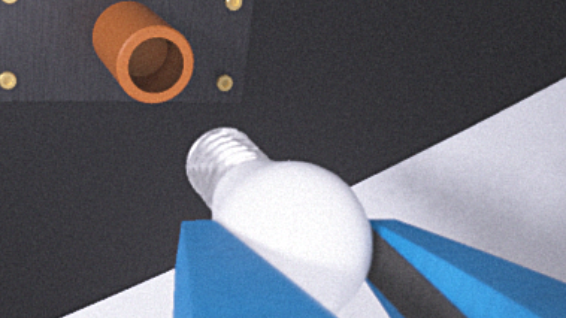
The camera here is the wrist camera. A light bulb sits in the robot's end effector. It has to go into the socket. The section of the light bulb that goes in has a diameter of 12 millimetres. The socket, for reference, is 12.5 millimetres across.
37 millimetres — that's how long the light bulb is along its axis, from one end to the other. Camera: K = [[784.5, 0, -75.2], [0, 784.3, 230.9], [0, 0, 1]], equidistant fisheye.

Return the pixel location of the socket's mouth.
(156, 65)
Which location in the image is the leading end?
(218, 160)
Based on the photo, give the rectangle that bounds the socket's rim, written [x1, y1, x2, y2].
[127, 37, 183, 93]
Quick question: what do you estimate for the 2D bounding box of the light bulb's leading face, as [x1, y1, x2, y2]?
[185, 126, 251, 192]
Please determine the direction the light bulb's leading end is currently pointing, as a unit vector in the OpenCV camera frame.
[-0.07, -0.51, 0.86]
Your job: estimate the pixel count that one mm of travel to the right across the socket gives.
4.5
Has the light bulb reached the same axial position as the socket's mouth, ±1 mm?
no
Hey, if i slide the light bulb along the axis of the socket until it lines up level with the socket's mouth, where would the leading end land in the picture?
(142, 70)
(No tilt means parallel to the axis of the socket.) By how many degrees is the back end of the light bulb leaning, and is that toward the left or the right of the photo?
3°, toward the right.
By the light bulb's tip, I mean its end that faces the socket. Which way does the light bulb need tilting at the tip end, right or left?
Right
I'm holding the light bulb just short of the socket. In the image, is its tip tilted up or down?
Up
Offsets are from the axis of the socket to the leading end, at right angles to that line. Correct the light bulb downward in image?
No
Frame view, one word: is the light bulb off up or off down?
down
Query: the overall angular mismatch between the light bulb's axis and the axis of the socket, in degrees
3°
